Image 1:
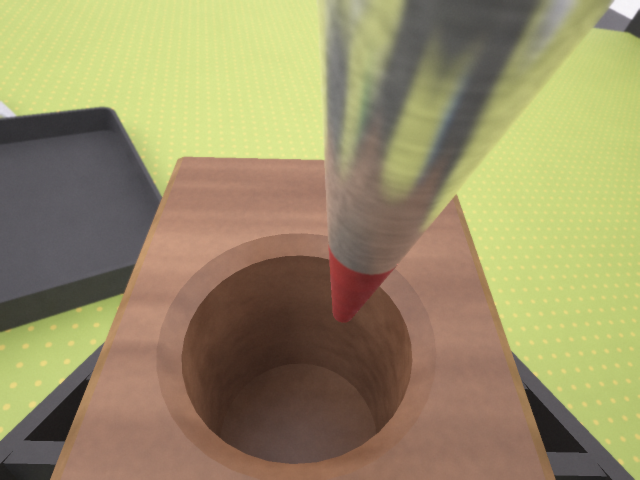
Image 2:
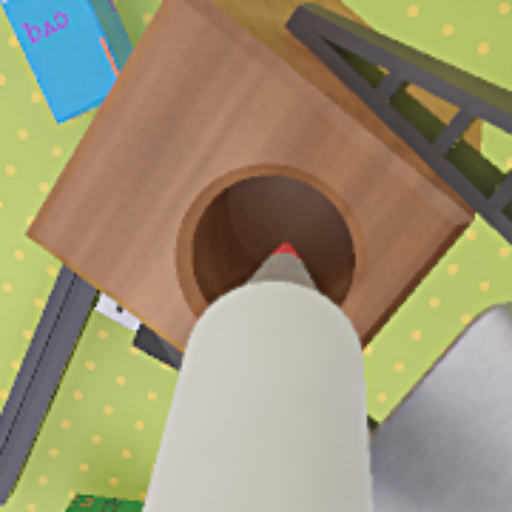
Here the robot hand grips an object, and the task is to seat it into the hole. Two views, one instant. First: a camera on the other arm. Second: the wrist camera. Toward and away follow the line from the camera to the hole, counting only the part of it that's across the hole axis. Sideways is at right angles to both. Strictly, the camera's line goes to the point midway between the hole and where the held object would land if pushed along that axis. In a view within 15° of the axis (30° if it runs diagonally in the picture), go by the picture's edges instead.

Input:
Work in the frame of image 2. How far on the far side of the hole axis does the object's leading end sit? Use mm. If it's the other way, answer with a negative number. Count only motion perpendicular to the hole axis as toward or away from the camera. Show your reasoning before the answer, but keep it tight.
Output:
Image 2: leading end at (285, 250), hole at (270, 265)
Image 1: leading end at (342, 313), hole at (297, 330)
Let g be the gap along the axis, d the offset away from image 2's camera, and s the offset to the right in image 2
s ≈ 0.9 mm
In image 2 it looks -2.4 mm out along the axis: 0.35 g + 0.94 d - 0.01 s = -2.4
In image 1 it looks 1.3 mm out along the axis: 0.53 g - 0.13 d - 0.84 s = 1.3
Solving: g = 3.0 mm, d = -3.7 mm
=> -3.7
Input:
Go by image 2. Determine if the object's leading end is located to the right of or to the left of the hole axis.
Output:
Right
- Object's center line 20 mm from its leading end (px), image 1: (409, 109)
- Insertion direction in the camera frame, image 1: [-0.02, 0.70, 0.72]
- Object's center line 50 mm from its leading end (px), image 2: (268, 419)
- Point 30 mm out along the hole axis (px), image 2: (225, 358)
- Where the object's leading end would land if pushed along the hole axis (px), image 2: (289, 242)
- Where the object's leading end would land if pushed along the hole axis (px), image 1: (340, 333)
